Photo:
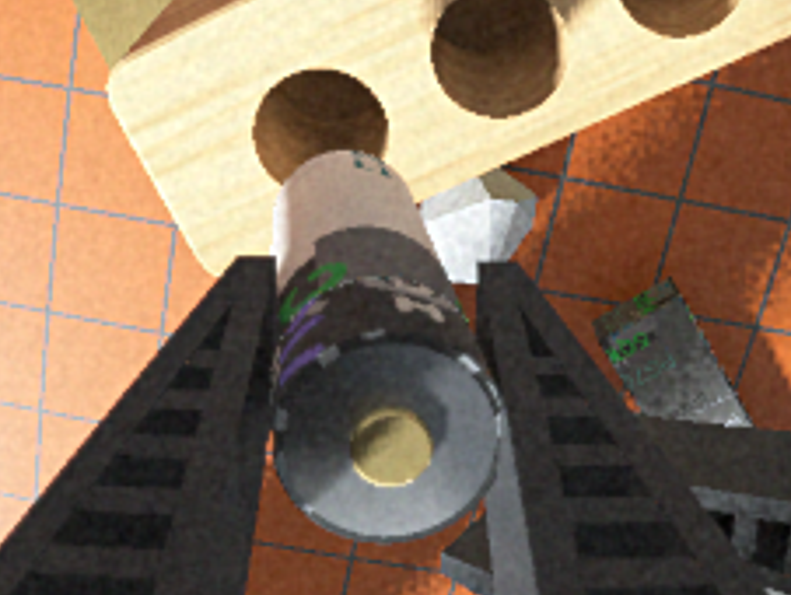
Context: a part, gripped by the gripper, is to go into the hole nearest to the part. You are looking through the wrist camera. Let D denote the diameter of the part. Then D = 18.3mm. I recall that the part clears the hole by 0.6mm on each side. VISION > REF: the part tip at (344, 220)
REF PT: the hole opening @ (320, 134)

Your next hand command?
Tilt the part's tail end 4 degrees left and 7 degrees to the far side, pivoting on its leading end. Move the part 5 mm left and 4 mm to the near side. Then push it straight in.
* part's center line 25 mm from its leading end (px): (357, 282)
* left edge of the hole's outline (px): (252, 125)
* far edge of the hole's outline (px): (312, 198)
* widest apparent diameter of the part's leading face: 144 px
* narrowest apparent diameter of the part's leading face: 138 px
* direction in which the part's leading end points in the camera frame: [-0.09, -0.26, 0.96]
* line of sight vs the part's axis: 16 degrees
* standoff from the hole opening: 22 mm
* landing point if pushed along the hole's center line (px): (349, 164)
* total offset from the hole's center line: 6 mm
